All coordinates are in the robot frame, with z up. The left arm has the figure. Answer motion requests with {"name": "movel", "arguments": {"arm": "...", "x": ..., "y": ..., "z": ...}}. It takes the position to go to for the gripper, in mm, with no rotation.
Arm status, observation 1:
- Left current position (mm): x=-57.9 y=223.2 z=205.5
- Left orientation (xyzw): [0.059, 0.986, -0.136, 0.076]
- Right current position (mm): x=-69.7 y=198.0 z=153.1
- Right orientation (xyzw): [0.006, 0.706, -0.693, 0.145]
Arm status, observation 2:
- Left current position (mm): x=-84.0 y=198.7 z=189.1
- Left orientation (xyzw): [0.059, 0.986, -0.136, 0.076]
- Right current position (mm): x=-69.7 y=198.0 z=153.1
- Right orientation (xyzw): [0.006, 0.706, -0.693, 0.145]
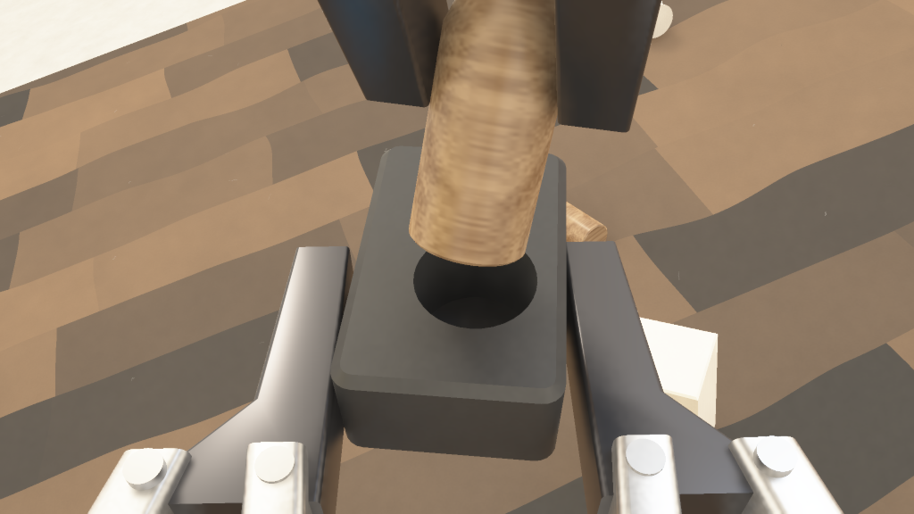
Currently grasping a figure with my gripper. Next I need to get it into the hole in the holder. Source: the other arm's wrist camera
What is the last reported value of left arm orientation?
[0.059, 0.986, -0.136, 0.076]
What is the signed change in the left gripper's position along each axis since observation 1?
x=-26.1 y=-24.5 z=-16.4
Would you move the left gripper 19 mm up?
{"name": "movel", "arguments": {"arm": "left", "x": -84.0, "y": 198.7, "z": 208.1}}
